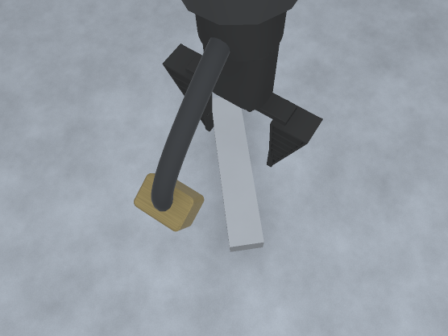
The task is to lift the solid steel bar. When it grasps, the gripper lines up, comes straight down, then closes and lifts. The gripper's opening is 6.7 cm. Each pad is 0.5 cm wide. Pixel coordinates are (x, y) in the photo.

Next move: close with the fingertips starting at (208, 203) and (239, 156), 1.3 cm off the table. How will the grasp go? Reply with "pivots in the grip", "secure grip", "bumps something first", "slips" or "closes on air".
bumps something first
